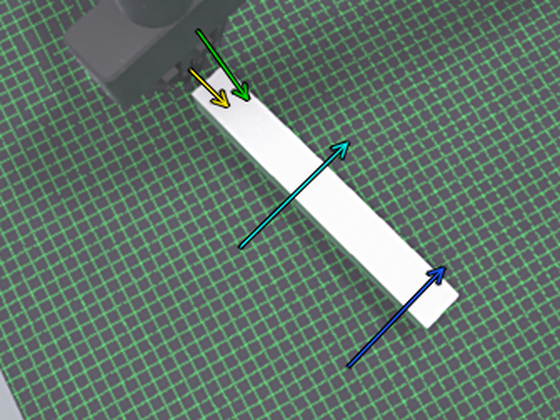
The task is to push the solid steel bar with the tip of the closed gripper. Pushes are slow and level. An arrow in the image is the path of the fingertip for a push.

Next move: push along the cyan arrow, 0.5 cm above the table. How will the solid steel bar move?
It slides, and turns clockwise by about 35° (seen from above).
